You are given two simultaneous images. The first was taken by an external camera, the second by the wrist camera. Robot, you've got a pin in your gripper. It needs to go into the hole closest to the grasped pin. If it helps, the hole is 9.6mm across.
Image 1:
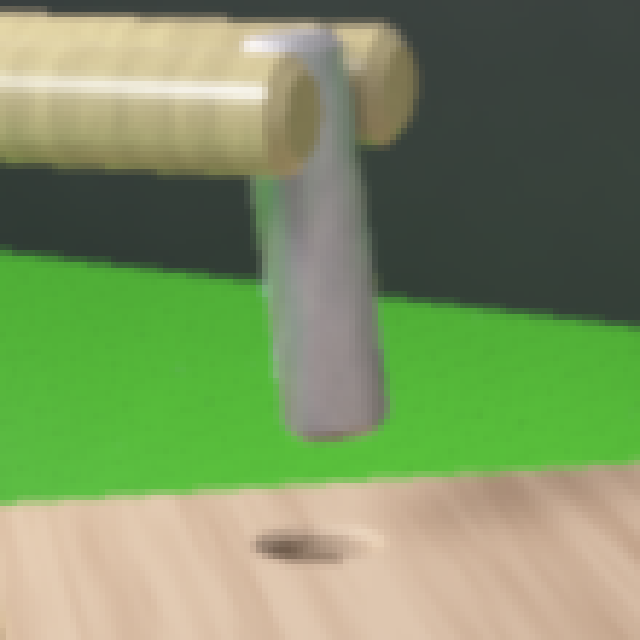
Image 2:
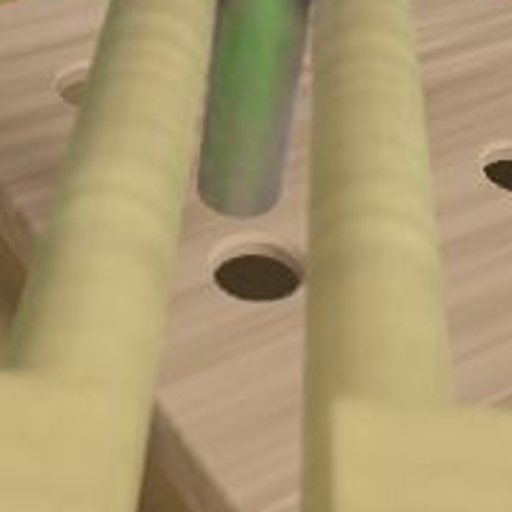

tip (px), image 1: x=339, y=432
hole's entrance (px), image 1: x=319, y=542
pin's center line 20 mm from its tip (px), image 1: x=307, y=190
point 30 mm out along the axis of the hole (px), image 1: x=310, y=179
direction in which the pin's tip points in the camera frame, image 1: [0.13, 0.94, 0.33]
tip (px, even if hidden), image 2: x=238, y=194
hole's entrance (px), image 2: x=257, y=266
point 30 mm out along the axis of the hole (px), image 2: x=283, y=28
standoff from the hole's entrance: 8.8 mm
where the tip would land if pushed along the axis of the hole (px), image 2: x=231, y=259
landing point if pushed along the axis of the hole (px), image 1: x=341, y=534

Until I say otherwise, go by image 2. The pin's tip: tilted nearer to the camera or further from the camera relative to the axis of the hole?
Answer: further

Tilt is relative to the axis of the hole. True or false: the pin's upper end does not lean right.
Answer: false

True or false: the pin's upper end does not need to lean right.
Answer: true

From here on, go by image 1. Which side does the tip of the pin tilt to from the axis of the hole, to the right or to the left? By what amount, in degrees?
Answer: 6.0° right

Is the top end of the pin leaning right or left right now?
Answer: Left
